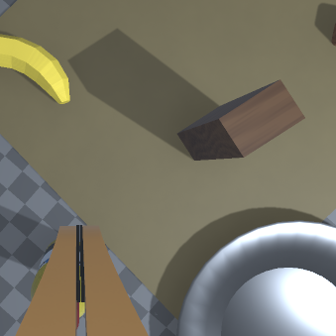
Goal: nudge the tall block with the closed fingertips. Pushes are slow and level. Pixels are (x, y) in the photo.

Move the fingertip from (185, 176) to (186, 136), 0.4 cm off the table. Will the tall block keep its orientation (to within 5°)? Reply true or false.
false
